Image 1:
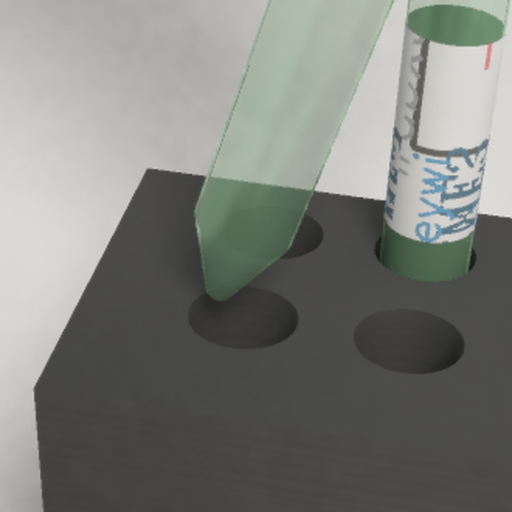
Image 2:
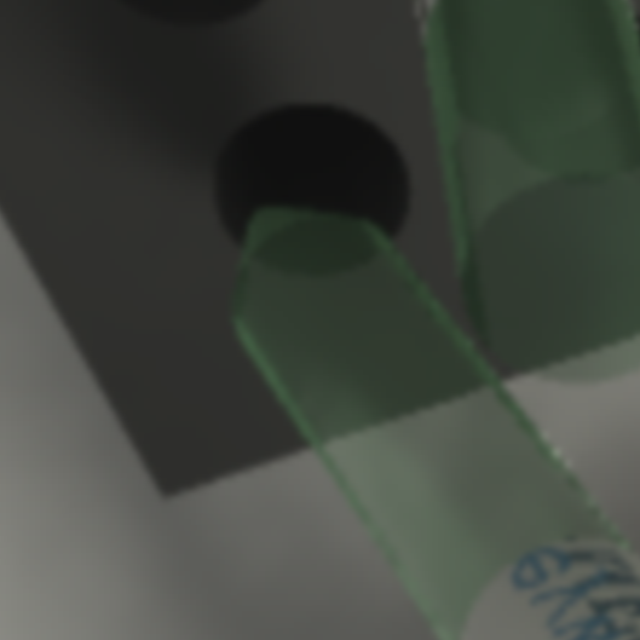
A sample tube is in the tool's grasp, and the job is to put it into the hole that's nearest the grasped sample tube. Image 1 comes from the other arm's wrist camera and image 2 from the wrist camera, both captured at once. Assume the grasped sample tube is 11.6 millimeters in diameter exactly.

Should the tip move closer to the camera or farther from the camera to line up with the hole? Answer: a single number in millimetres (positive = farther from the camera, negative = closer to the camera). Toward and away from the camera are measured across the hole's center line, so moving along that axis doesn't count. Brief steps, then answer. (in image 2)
Image 2: tip at (269, 226), hole at (312, 191)
Image 1: tip at (217, 292), hole at (243, 316)
Let g be the gap along the axis, d the offset away from image 2's camera, and s the offset to the right in image 2
s ≈ -3.0 mm
In image 2 it looks 2.3 mm out along the axis: 0.48 g + 0.88 d + 0.01 s = 2.3
In image 1 it looks 2.7 mm out along the axis: 0.82 g - 0.49 d - 0.28 s = 2.7
Solving: g = 2.9 mm, d = 1.1 mm
Final answer: -1.1

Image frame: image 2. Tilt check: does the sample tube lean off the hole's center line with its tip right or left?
left

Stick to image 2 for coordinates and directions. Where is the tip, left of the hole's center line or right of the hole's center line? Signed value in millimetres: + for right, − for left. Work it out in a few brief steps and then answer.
Tip at (269, 226), hole at (312, 191)
Gap along the axis ≈ 2.9 mm
Pushed straight in, it lands at (268, 205)
Its miss has a component of 44.8 px left
Scale that way ≈ 14.96 px/mm
Offset = 44.8 / 14.96 = 3.0 mm
Final answer: -3.0

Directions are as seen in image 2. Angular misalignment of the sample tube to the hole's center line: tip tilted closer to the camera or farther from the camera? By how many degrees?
2° farther
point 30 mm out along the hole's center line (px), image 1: (252, 82)
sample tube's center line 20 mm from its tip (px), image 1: (270, 157)
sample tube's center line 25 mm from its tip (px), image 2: (397, 403)
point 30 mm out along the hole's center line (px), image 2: (331, 435)
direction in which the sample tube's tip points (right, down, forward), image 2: [-0.47, -0.56, 0.68]
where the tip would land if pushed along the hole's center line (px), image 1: (217, 312)

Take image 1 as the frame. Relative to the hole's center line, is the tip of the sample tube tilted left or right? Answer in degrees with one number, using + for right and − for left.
-15
